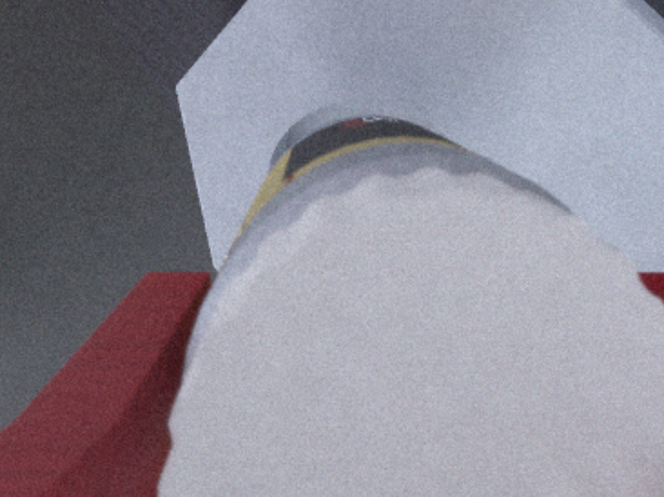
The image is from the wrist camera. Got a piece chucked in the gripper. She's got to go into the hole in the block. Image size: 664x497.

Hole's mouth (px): (368, 192)
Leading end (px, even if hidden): (368, 225)
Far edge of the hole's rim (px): (342, 271)
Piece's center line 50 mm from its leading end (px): (399, 312)
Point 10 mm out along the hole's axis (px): (359, 219)
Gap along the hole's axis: 2.0 cm
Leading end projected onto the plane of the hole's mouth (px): (386, 167)
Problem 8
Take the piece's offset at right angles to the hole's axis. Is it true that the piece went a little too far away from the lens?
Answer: No
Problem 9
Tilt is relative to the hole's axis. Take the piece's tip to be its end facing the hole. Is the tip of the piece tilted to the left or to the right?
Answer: The tip is tilted to the left.
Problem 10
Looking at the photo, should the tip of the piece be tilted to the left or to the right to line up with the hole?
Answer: To the right.
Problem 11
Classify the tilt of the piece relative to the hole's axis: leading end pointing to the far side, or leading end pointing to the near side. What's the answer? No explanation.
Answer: Far side
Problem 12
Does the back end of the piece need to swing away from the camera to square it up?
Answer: Yes
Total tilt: 26 degrees
